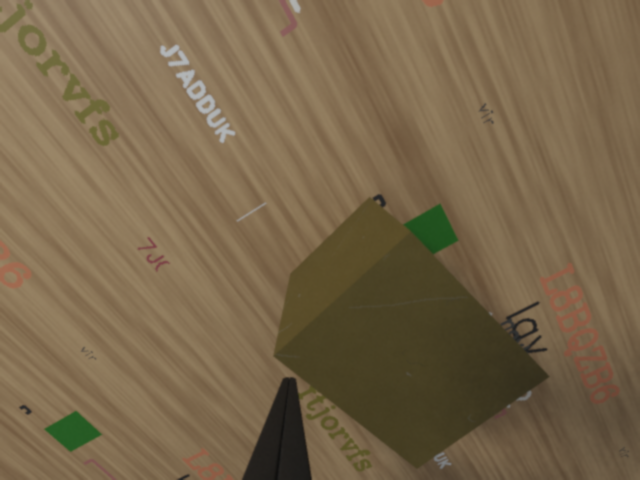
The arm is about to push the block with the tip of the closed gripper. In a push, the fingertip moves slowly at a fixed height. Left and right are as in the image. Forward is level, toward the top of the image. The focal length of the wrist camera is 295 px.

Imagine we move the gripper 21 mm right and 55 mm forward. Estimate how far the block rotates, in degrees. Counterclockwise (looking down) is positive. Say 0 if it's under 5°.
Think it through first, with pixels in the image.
The push goes from [289, 380] to [340, 263].
In the image, it goes mostly up.
The center of mass is at [389, 313]. Projected to the push's height, it's at [386, 305].
The push's line passes left of the center of mass.
Pushing up, left of the center of mass, turns it clockwise.
Answer: -40
